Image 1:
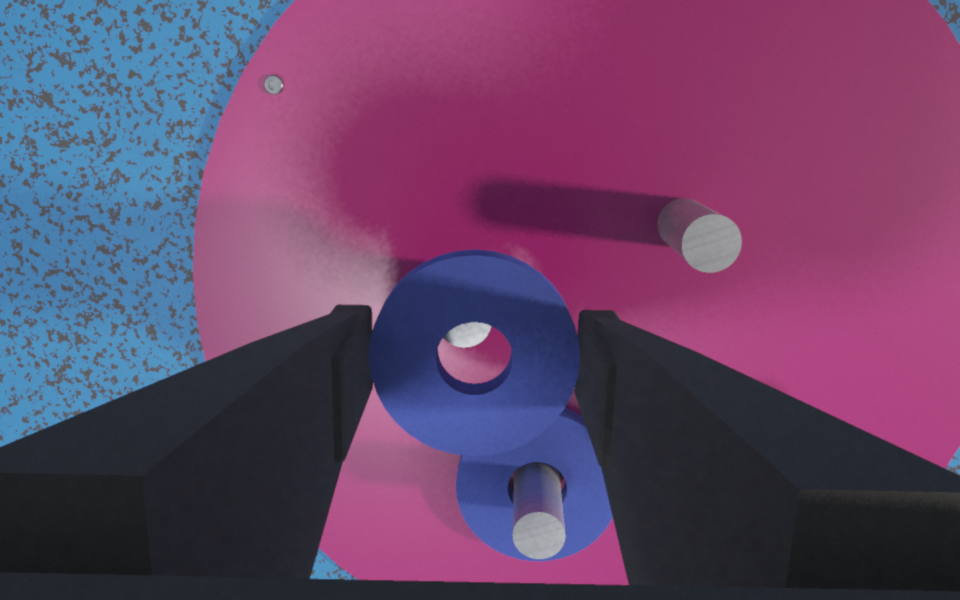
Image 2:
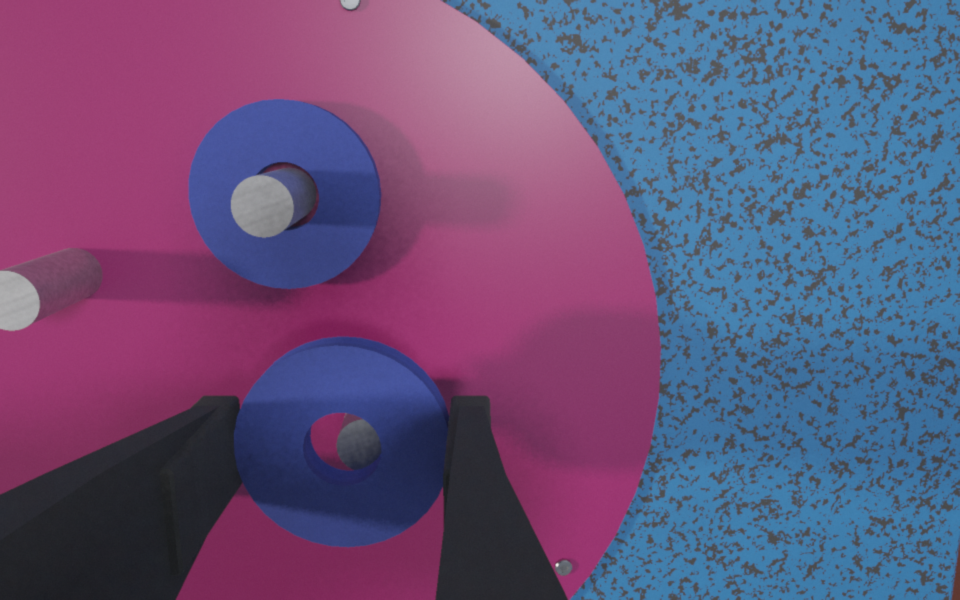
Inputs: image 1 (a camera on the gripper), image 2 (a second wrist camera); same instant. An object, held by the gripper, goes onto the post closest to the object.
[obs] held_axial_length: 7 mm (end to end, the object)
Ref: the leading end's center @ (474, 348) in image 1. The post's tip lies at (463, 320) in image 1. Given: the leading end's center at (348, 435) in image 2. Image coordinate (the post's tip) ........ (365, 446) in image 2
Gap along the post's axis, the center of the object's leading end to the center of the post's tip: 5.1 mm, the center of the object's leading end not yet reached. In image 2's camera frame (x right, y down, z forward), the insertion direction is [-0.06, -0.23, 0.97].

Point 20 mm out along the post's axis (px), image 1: (455, 349)
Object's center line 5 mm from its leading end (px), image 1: (474, 356)
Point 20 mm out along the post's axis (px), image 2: (355, 491)
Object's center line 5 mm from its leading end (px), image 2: (343, 446)
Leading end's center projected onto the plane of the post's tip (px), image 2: (351, 425)
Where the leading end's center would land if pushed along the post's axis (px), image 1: (476, 341)

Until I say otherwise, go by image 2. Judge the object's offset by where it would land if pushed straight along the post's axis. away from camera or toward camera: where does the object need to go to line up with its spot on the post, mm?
away from camera, 3.6 mm

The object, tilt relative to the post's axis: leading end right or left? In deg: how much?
Right, 3°

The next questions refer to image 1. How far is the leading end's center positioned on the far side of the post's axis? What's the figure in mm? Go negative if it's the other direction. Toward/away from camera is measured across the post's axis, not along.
3.8

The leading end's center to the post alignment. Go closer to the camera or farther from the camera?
Closer
